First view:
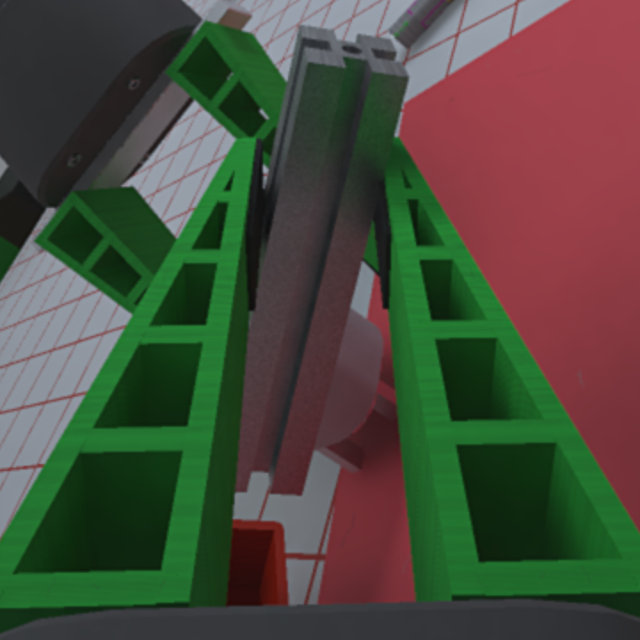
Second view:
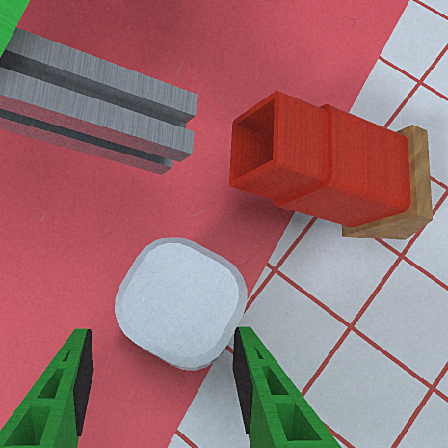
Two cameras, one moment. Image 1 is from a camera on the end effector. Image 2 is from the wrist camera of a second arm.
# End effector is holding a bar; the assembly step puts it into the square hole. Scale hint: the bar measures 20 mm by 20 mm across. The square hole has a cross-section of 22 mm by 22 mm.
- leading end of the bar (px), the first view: x=256, y=456
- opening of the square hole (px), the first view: x=231, y=570
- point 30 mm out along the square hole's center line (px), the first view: x=254, y=471
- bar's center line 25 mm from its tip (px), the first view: x=277, y=369
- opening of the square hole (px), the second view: x=253, y=140
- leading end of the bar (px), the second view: x=178, y=135
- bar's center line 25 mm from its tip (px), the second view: x=105, y=112
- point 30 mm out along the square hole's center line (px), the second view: x=176, y=114
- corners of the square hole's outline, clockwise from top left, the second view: x=236, y=124, x=274, y=98, x=272, y=159, x=233, y=180
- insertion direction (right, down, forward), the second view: [0.87, 0.20, 0.44]
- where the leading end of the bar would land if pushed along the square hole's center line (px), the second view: x=250, y=159
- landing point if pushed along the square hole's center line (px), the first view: x=236, y=545
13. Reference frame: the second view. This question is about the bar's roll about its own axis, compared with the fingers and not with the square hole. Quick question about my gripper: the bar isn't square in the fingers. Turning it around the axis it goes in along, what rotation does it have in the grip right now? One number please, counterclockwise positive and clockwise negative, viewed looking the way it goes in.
6°
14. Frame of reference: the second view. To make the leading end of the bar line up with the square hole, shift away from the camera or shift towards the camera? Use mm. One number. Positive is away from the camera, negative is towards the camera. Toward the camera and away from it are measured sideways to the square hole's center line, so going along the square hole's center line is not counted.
2.2
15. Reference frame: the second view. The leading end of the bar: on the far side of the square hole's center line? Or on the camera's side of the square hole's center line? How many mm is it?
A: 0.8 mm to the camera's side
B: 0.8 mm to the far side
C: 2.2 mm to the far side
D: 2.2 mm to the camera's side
D
